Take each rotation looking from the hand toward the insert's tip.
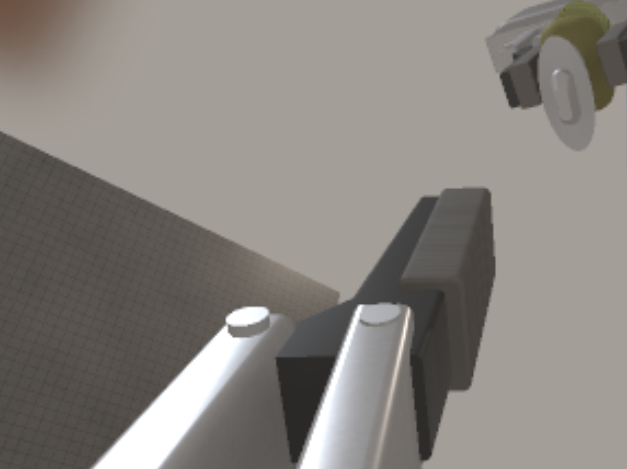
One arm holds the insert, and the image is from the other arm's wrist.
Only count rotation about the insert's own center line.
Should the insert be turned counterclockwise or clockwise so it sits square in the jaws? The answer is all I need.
Clockwise
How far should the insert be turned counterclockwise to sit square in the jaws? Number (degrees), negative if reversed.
-8
